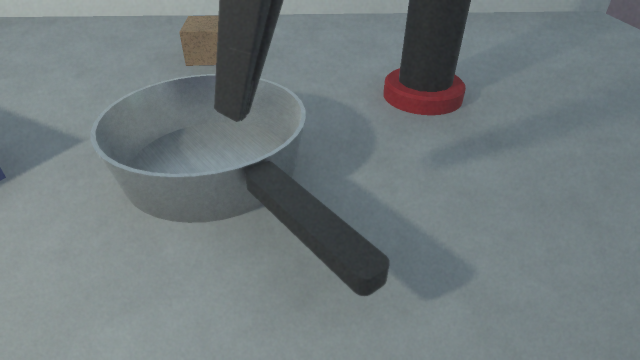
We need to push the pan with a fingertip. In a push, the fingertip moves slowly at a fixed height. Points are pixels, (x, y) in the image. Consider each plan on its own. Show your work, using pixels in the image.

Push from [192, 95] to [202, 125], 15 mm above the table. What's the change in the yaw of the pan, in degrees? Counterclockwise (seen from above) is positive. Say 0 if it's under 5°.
Center of mass: [213, 153]
The line of the push goes through the center of mass.
That leaves almost no lever to turn it.
Answer: 0

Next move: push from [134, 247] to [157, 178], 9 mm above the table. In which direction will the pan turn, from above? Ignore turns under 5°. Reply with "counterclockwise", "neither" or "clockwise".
Center of mass: [213, 153]
Looking along the push, its line passes 43 mm left of the center of mass.
Pushing on the left turns it clockwise.
Answer: clockwise
